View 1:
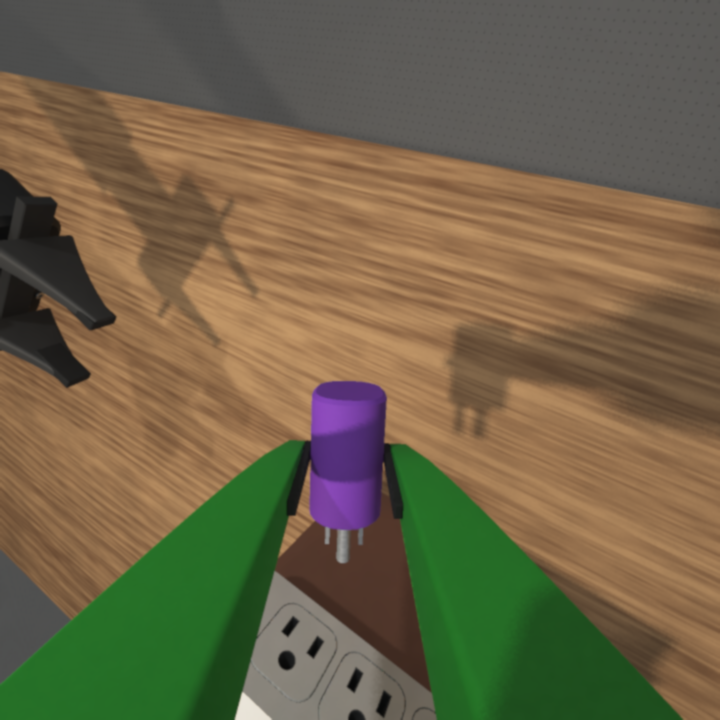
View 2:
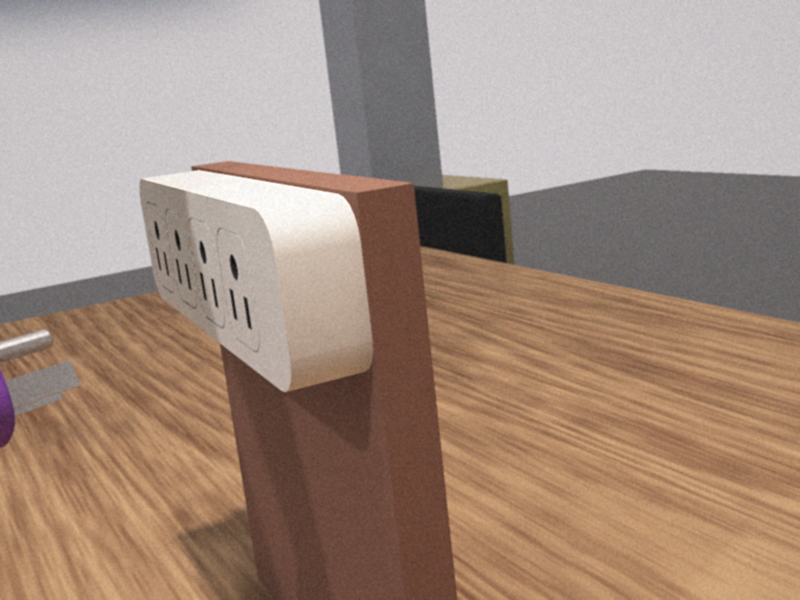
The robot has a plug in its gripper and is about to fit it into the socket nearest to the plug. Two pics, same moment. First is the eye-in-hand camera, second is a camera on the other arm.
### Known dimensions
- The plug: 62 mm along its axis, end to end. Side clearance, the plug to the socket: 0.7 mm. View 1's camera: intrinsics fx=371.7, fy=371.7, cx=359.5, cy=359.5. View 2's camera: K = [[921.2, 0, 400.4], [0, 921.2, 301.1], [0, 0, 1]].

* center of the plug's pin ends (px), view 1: (343, 548)
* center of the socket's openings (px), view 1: (295, 647)
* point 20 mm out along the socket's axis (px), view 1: (310, 612)
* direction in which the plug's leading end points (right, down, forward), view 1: [-0.04, 0.98, 0.17]
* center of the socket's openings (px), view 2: (237, 289)
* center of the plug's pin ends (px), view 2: (58, 360)
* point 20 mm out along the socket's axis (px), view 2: (159, 305)
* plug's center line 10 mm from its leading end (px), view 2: (17, 373)
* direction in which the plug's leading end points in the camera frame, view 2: [0.70, -0.25, 0.67]
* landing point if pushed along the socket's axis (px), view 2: (241, 320)
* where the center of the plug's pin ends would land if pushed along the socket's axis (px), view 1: (308, 630)
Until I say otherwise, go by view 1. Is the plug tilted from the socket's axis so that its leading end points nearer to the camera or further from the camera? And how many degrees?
nearer, 4.2 degrees
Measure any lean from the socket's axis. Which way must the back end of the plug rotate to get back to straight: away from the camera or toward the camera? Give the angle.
Toward the camera, 4.2°
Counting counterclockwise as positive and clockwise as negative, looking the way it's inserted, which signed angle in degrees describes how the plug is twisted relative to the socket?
25.4°
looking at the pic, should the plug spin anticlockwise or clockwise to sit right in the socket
clockwise
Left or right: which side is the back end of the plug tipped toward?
Left
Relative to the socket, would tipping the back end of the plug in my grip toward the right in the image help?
Yes
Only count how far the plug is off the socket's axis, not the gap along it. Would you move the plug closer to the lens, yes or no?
Yes
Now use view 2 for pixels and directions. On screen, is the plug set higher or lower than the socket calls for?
lower
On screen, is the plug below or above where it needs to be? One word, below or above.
below
